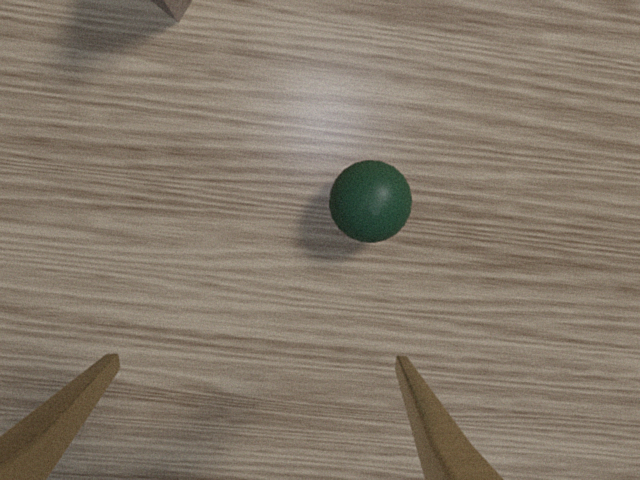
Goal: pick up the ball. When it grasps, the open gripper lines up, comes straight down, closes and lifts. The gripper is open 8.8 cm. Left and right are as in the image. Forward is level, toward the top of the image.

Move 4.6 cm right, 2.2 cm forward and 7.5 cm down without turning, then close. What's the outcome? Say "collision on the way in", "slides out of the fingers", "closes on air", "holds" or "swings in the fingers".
slides out of the fingers

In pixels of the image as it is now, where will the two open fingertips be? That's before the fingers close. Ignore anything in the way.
(279, 228) and (464, 231)

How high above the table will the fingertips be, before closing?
2.5 cm

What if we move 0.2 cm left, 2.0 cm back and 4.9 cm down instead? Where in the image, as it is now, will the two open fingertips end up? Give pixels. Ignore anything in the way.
(170, 337) and (369, 339)

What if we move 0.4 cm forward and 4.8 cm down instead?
(167, 286) and (375, 288)

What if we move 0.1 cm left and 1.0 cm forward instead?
(112, 332) and (394, 335)

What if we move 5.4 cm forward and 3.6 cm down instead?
(141, 174) and (385, 178)
